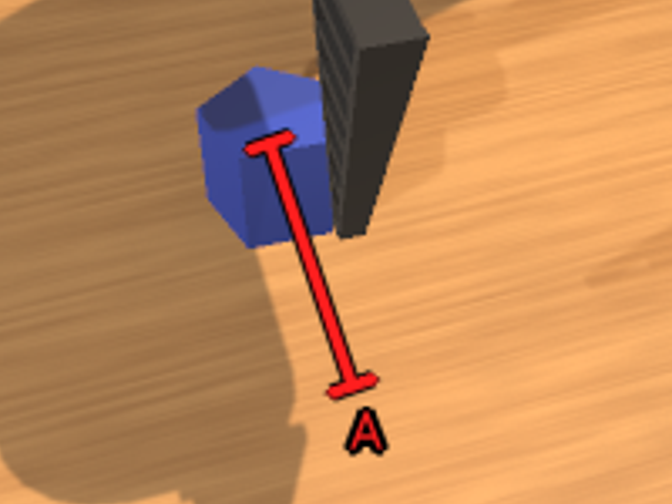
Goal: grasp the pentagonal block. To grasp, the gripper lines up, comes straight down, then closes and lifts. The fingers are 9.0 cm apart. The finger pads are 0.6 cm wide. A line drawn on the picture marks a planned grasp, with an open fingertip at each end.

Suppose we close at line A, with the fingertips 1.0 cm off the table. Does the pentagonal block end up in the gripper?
No.
